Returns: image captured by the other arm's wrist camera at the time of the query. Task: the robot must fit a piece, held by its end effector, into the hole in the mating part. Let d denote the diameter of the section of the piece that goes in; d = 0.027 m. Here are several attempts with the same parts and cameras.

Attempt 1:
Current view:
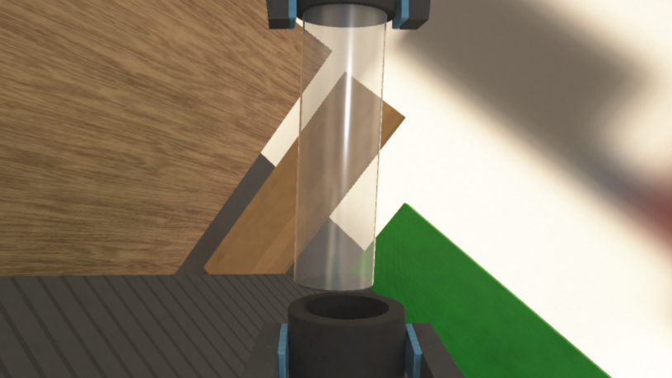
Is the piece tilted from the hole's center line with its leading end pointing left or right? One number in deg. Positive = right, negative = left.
-2.5

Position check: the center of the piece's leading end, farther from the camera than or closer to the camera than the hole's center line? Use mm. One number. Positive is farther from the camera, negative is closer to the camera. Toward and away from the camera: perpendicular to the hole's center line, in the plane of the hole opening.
+5.7

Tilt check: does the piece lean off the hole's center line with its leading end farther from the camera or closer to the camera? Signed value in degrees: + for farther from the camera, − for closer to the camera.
-1.2
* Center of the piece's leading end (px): [333, 283]
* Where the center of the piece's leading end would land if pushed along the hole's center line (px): [333, 301]
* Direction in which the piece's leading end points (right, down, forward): [-0.04, 0.99, 0.11]

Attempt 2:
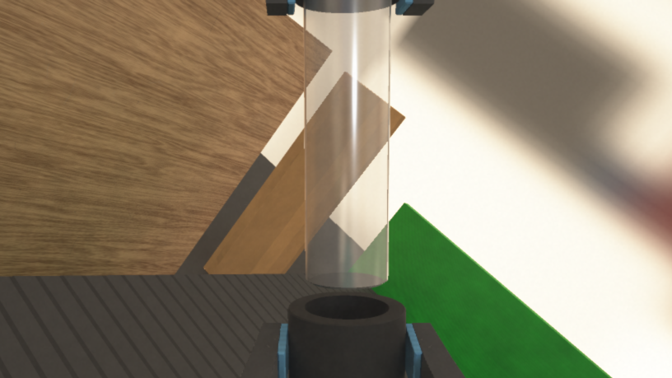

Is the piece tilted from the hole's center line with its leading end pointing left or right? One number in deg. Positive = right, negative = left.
0.0

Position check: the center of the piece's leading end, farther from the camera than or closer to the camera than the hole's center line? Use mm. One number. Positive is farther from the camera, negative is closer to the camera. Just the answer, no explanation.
0.0

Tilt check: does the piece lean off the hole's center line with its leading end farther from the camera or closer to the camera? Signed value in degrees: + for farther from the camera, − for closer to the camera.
0.0
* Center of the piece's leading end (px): [346, 280]
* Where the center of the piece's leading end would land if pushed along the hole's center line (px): [346, 306]
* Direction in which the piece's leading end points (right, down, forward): [0.01, 0.99, 0.13]

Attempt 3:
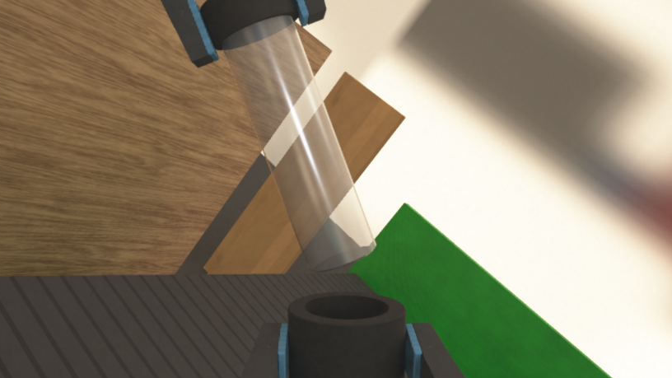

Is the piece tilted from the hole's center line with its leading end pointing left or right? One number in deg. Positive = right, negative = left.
+20.4

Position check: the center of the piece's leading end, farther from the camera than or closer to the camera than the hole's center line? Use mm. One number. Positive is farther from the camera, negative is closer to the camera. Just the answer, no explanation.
+27.1

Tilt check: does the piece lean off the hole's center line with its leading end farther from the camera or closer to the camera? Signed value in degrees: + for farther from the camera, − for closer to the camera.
+2.3
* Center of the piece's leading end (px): [343, 258]
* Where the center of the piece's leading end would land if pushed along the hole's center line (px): [343, 286]
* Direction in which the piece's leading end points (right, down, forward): [0.36, 0.92, 0.13]

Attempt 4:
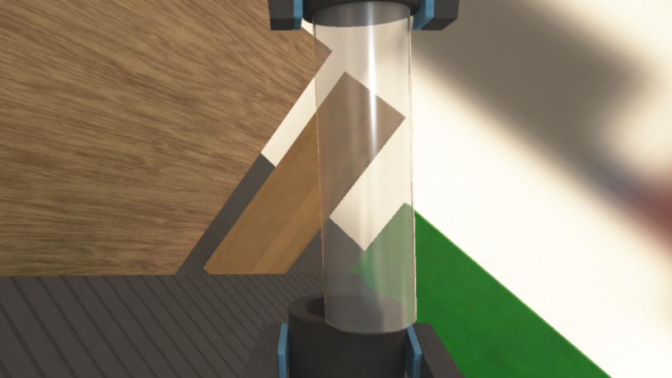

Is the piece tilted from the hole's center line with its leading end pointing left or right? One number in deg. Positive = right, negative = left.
+2.2

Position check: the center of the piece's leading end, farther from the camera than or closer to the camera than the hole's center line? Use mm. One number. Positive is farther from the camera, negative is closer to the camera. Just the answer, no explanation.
-16.9

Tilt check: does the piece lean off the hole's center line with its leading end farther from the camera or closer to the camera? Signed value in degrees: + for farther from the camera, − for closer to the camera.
+0.4
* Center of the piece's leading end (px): [370, 320]
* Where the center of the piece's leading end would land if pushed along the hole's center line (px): [370, 322]
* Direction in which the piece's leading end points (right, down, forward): [0.05, 0.99, 0.14]

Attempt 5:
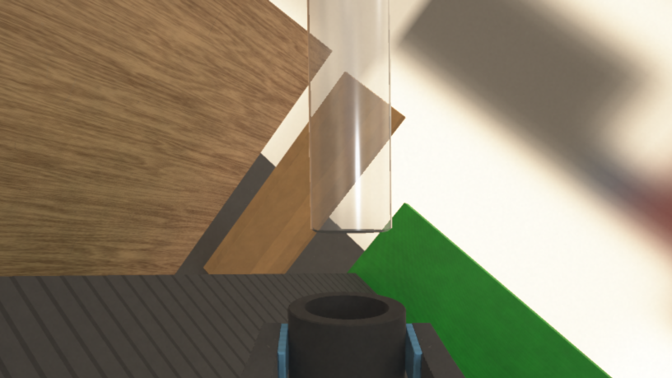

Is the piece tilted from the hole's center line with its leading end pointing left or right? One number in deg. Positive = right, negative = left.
+0.9

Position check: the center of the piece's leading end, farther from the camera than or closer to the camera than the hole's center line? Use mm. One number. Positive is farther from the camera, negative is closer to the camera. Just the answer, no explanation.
+4.5

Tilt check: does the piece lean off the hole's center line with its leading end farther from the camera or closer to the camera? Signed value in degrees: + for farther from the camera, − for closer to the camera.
-4.8
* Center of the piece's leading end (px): [351, 231]
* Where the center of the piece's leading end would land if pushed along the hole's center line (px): [350, 302]
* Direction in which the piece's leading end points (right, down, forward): [0.02, 1.00, 0.05]
